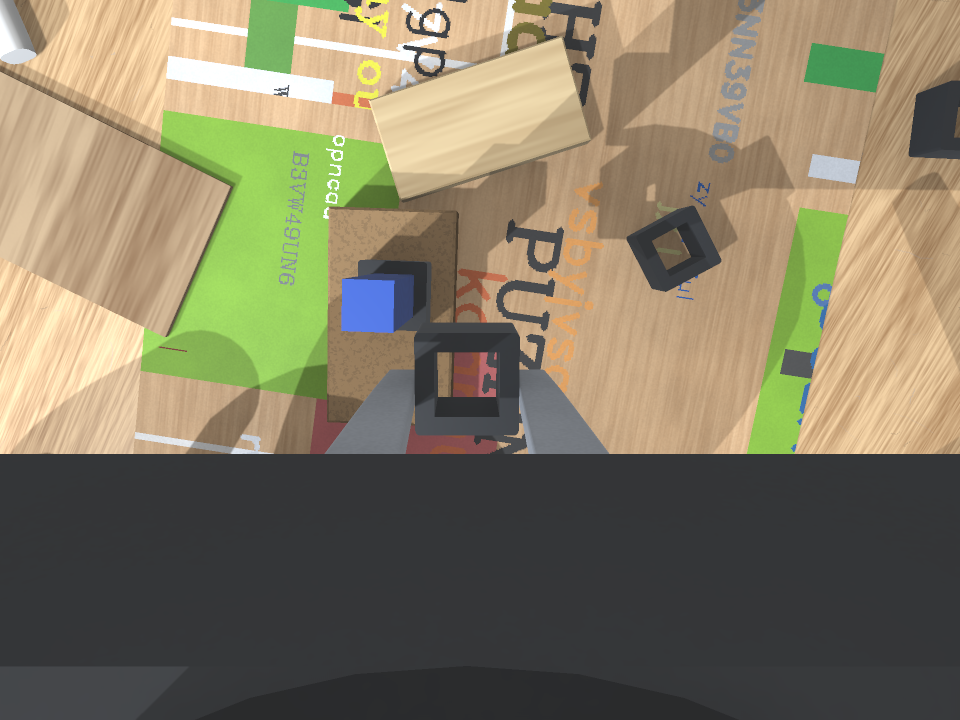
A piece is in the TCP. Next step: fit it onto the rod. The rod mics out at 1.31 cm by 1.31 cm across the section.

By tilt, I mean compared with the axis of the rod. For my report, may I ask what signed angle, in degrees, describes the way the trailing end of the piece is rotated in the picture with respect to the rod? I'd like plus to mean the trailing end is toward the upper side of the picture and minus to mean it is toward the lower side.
-2°
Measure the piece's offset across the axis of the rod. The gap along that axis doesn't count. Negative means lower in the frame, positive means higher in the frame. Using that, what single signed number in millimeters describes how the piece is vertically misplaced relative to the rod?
-13 mm
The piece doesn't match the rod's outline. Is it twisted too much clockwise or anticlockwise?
anticlockwise
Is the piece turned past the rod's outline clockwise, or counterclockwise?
counterclockwise
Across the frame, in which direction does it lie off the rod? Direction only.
right
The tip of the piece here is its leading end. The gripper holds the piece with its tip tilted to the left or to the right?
The tip is tilted to the left.
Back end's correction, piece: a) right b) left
b
